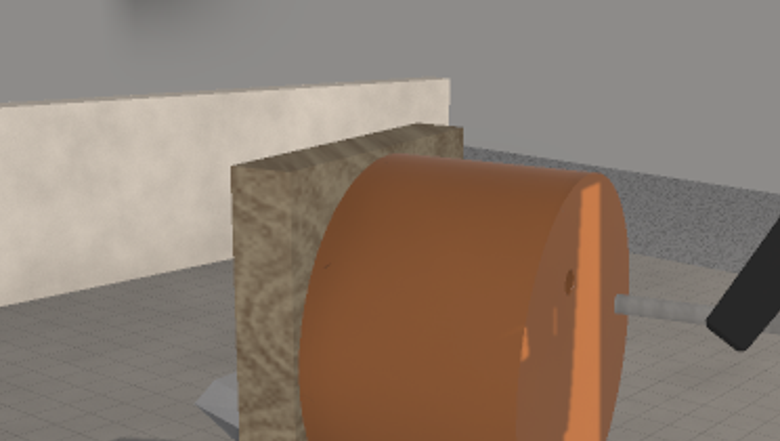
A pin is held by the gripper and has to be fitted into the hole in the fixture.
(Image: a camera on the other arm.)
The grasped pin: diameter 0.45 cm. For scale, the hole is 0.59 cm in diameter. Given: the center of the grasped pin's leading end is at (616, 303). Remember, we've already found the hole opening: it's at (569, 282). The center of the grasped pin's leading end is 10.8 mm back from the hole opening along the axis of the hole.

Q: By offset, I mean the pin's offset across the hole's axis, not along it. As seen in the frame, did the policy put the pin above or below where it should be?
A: Below
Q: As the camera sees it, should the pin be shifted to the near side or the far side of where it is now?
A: the near side
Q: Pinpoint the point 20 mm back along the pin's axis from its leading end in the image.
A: (703, 314)
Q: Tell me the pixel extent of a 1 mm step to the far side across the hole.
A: 1.3
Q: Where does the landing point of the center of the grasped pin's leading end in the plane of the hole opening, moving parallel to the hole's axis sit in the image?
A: (571, 297)
